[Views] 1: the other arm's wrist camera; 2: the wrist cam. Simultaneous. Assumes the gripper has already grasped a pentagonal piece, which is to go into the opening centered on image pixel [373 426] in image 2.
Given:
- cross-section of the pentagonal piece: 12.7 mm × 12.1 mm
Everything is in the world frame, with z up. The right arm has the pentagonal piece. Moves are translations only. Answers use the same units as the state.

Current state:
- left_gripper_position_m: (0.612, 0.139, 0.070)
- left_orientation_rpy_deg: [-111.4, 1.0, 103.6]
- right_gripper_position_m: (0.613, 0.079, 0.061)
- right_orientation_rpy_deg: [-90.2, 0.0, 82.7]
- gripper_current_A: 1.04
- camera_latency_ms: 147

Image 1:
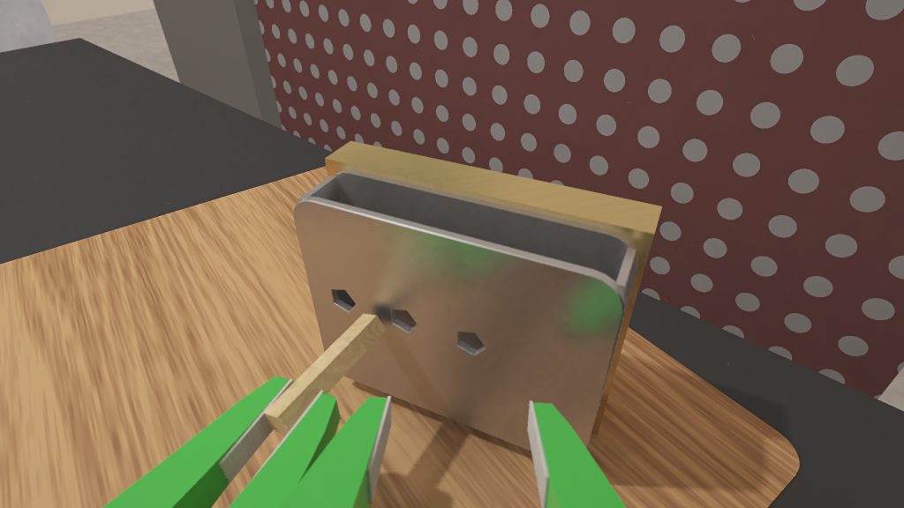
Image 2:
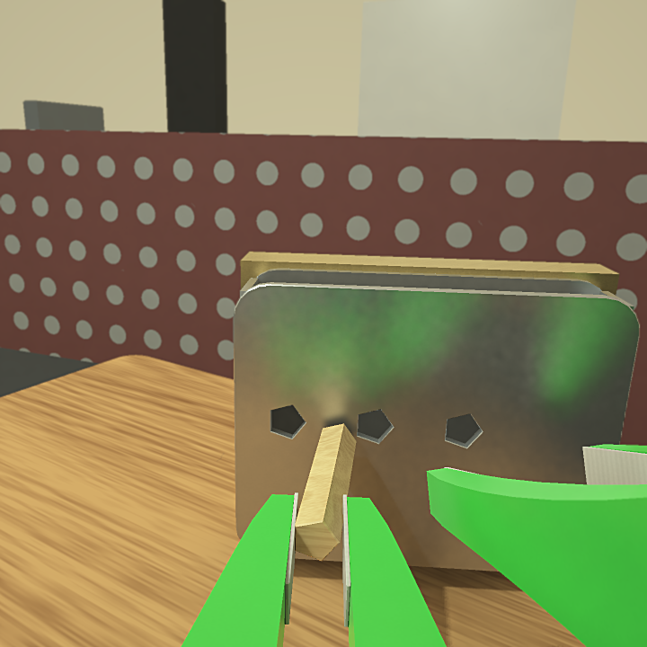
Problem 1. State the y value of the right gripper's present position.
0.079
